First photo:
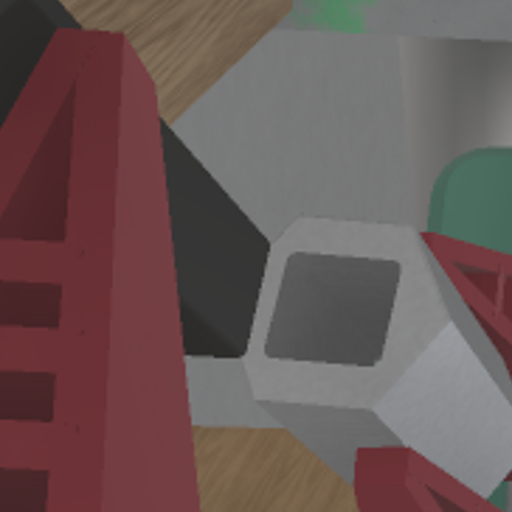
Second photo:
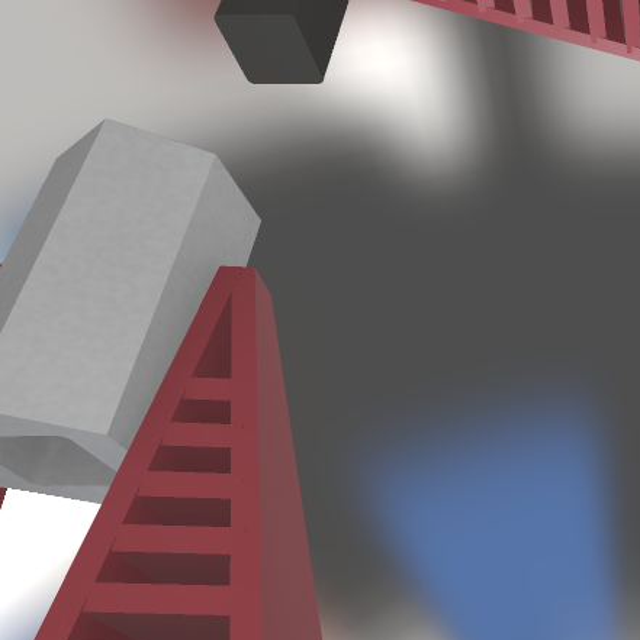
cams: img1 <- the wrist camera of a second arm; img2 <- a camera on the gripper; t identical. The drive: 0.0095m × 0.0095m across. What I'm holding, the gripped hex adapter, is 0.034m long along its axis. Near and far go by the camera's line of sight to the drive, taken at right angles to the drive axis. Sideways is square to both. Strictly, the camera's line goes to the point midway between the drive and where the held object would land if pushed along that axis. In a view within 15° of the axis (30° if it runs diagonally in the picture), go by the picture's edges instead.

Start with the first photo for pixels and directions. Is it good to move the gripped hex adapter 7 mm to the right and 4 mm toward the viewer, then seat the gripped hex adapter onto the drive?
No. That move goes the wrong way. Shift the gripped hex adapter 7 mm to the left and 4 mm toward the viewer. Then guide it straight on.
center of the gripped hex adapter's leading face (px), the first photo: (333, 308)
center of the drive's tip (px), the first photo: (192, 293)
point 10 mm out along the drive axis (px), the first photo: (244, 343)
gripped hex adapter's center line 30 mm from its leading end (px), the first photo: (429, 420)
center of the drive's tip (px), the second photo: (270, 50)
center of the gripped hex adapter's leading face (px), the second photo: (164, 188)
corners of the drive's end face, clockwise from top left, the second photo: (211, 14), (293, 14), (324, 83), (249, 84)
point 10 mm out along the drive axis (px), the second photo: (248, 107)
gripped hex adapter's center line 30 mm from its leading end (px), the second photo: (65, 423)
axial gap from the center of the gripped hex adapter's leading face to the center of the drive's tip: 21 mm
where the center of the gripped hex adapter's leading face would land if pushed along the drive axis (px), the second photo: (216, 64)
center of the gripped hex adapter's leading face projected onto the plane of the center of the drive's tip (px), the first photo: (241, 202)
